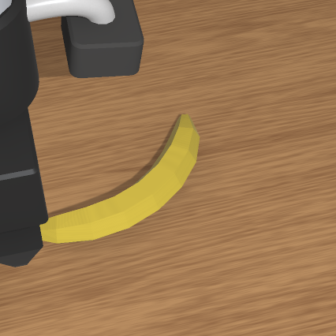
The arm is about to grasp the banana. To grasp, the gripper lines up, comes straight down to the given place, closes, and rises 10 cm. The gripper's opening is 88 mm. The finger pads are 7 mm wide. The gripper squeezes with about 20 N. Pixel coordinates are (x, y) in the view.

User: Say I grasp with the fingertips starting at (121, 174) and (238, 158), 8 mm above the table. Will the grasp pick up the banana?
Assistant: Yes.
